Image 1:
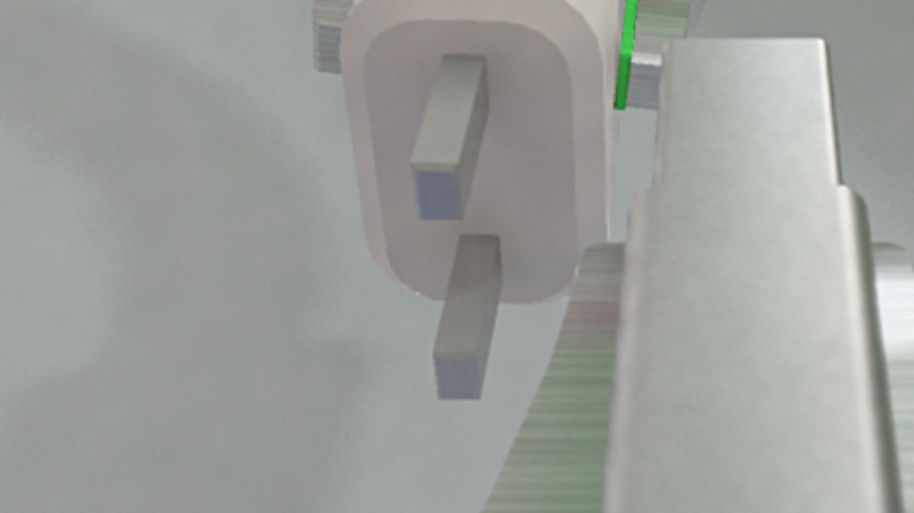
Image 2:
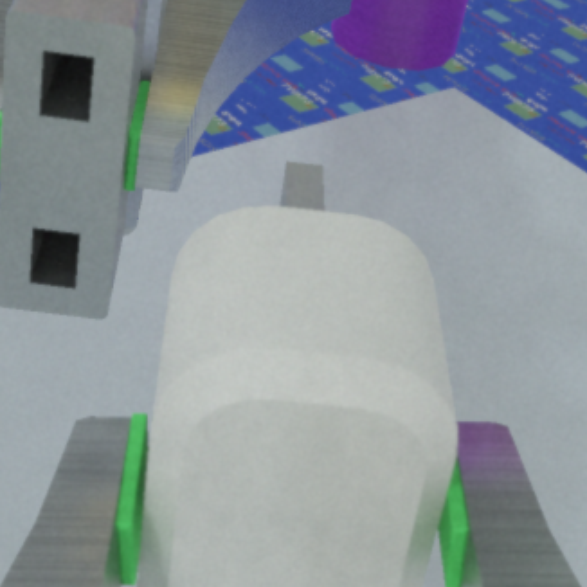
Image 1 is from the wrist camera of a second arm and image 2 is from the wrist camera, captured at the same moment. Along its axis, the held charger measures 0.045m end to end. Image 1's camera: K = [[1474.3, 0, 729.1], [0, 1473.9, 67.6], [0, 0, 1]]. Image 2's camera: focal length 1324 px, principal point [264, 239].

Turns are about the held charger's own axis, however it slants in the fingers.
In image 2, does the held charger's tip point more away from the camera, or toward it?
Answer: away

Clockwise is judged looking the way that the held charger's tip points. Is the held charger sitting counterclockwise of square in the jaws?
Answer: no

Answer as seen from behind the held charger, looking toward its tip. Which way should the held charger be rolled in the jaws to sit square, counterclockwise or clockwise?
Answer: counterclockwise

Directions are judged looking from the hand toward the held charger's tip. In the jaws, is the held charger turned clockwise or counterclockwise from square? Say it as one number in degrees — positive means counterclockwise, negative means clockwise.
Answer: -6.4
